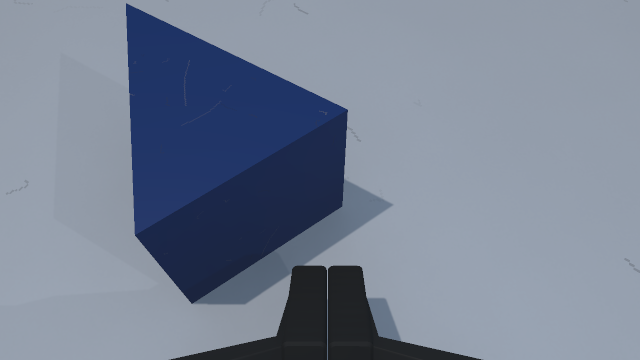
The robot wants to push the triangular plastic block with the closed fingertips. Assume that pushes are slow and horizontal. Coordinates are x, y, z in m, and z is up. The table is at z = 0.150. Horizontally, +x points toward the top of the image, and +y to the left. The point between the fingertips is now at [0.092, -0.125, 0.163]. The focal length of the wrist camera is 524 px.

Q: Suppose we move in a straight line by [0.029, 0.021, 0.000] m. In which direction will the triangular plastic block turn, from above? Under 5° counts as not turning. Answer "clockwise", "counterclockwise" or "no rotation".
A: no rotation

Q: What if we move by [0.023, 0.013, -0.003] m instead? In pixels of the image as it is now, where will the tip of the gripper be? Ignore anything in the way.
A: [273, 226]

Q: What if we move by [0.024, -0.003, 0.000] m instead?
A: [337, 215]
